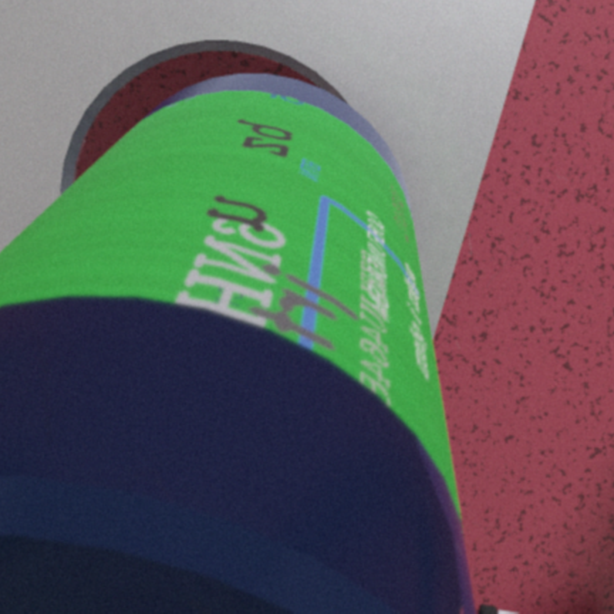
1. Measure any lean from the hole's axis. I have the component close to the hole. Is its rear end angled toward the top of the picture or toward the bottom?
Bottom
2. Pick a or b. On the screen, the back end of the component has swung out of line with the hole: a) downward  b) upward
a
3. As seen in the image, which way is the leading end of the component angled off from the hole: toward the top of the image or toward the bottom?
top
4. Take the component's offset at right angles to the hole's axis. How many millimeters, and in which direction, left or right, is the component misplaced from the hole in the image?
9 mm, right
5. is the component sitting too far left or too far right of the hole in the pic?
too far right
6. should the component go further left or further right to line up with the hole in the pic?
further left
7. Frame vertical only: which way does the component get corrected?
Toward the top
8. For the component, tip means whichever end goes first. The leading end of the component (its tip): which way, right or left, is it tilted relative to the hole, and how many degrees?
Right, 3°
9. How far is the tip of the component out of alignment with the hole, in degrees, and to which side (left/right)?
3 degrees, right
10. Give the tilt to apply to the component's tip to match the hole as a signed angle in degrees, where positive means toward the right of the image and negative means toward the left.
-3°
